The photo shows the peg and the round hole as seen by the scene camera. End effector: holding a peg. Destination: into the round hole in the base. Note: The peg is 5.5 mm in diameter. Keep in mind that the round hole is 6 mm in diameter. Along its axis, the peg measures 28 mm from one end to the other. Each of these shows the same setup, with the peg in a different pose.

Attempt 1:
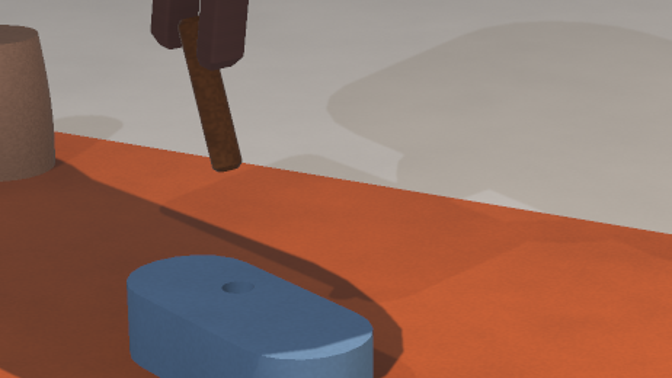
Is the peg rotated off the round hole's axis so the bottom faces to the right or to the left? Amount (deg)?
right, 12°

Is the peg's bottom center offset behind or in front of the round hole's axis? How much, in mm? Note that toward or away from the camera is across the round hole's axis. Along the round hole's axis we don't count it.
in front, 2 mm
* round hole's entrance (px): [237, 287]

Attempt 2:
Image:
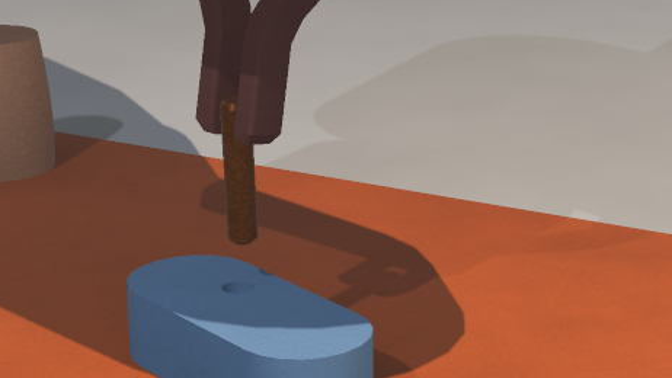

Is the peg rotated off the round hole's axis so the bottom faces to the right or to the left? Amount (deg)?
right, 1°

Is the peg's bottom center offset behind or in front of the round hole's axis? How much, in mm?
0 mm
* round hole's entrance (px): [237, 287]

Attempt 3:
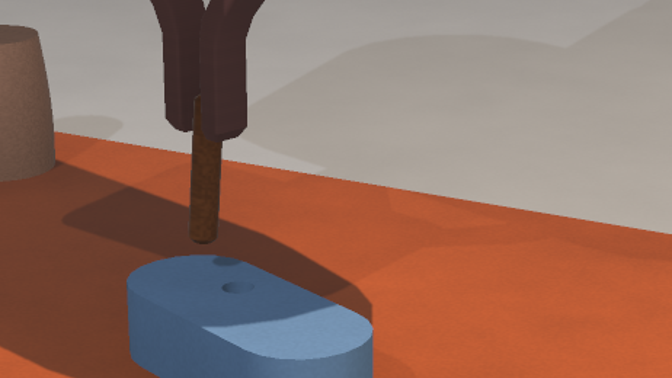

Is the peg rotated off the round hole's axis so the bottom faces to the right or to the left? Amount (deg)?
left, 4°

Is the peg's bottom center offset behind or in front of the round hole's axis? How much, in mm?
behind, 8 mm
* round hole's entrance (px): [237, 287]

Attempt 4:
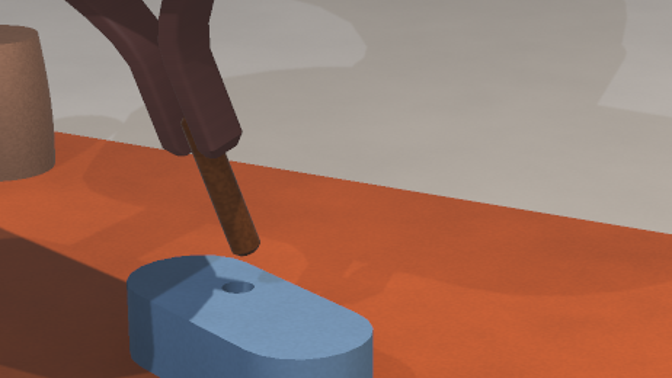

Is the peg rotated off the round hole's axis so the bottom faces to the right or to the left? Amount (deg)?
right, 19°

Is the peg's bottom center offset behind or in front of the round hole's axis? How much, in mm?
in front, 3 mm
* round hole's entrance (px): [237, 287]
